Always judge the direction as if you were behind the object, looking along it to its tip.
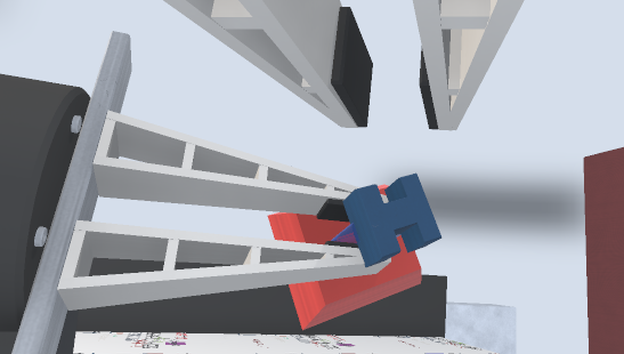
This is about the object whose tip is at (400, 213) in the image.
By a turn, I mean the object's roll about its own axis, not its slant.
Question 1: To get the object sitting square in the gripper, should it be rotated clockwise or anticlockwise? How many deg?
Anticlockwise, 22°
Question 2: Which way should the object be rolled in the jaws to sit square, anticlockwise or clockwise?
Anticlockwise
